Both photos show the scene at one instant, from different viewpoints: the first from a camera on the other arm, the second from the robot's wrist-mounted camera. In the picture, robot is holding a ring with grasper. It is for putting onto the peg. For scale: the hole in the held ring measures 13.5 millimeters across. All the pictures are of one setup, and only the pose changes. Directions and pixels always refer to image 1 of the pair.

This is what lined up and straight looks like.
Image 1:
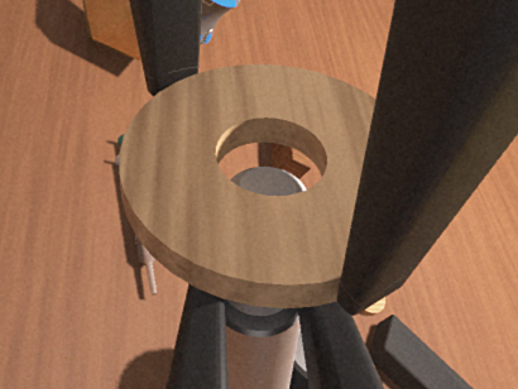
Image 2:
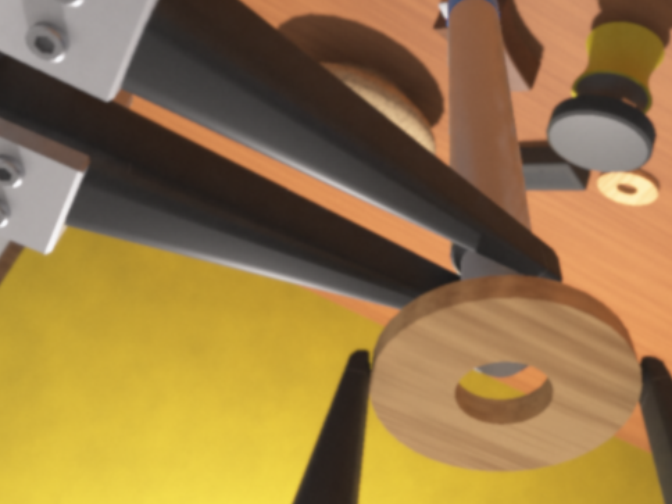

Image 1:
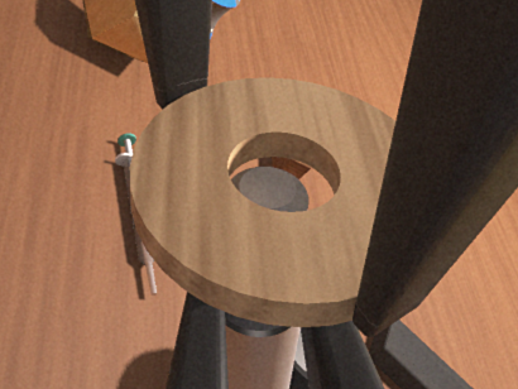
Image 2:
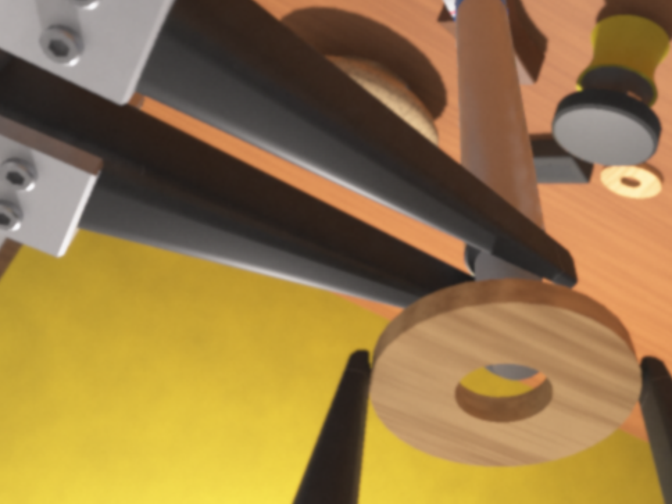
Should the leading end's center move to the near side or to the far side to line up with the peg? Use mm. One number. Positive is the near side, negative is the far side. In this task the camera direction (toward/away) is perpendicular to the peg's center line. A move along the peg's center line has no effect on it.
-2

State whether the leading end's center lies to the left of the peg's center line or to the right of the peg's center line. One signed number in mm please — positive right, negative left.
2

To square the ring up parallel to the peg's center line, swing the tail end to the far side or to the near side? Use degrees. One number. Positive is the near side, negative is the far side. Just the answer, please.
1

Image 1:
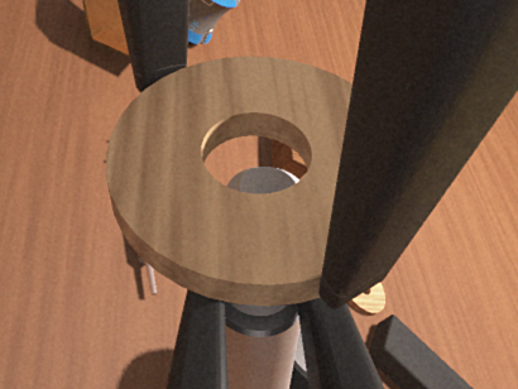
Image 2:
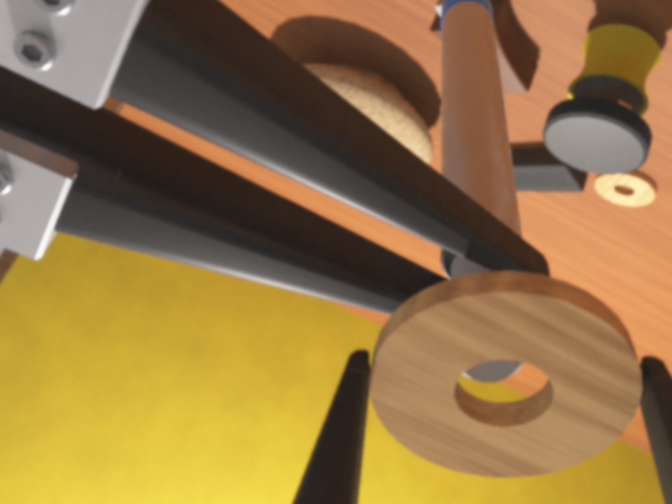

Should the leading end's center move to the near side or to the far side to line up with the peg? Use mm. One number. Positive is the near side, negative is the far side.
1

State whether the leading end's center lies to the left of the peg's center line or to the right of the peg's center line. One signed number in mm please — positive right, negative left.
-2

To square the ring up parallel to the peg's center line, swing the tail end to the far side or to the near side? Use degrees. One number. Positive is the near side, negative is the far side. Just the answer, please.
-3

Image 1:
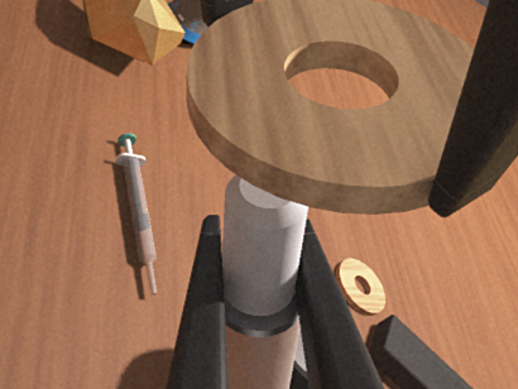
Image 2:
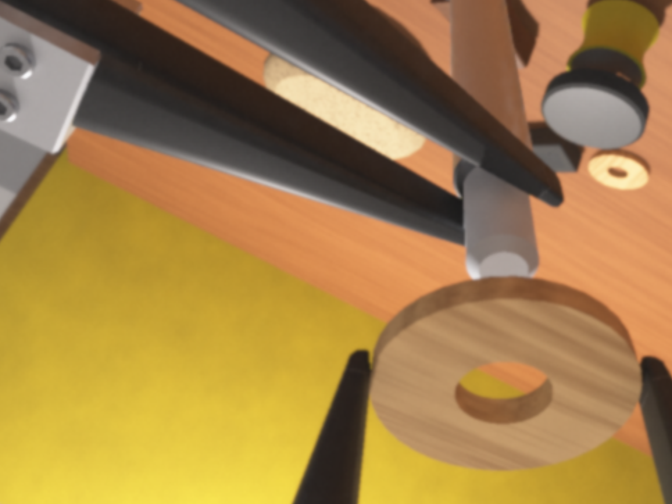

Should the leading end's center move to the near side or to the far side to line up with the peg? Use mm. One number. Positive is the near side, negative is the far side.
7

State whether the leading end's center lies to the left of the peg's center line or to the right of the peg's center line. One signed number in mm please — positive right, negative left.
7

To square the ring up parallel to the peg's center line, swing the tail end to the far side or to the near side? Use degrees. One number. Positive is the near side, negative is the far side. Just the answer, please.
0

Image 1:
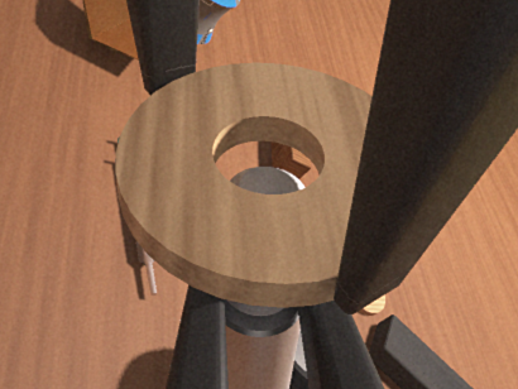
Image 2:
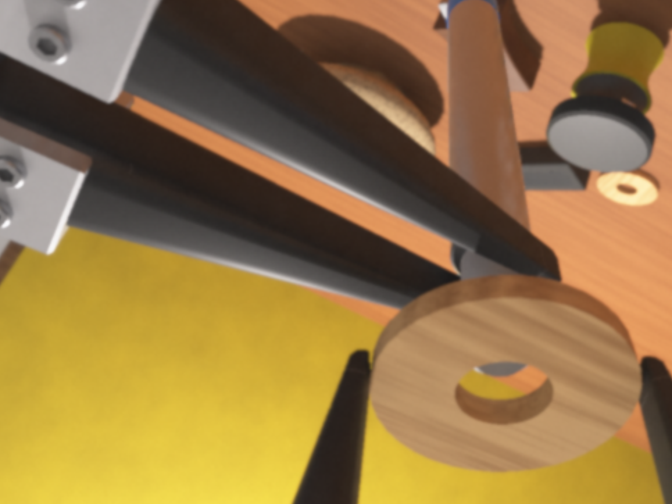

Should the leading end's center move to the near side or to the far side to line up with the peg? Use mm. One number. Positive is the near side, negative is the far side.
0

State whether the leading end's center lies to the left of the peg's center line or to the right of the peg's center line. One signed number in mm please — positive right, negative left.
0

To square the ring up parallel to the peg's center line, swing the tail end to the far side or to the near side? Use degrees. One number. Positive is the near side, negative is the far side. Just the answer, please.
0

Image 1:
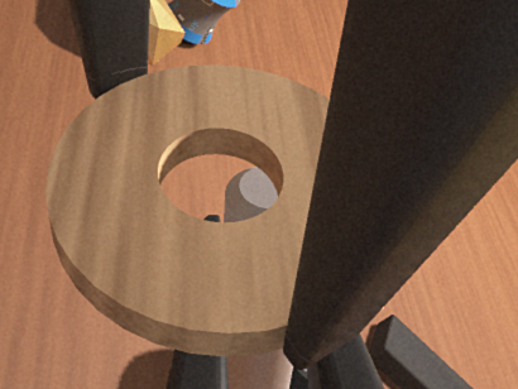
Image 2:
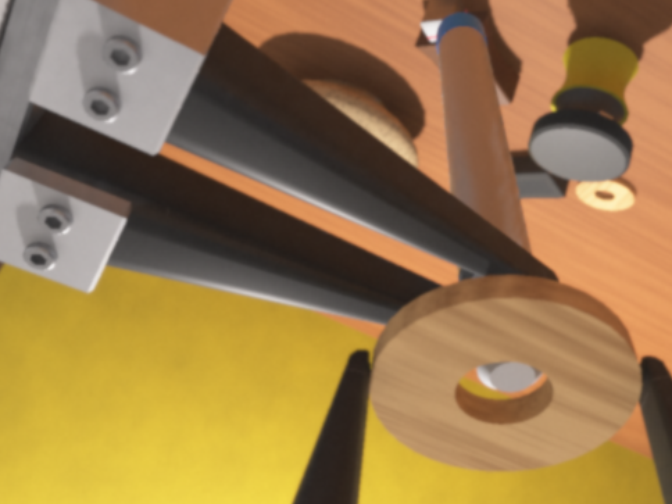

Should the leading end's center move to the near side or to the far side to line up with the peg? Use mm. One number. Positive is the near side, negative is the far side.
-8

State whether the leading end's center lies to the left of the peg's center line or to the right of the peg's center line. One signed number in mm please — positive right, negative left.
-6

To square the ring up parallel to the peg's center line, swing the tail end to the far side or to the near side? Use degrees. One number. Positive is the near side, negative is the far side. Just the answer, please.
-2
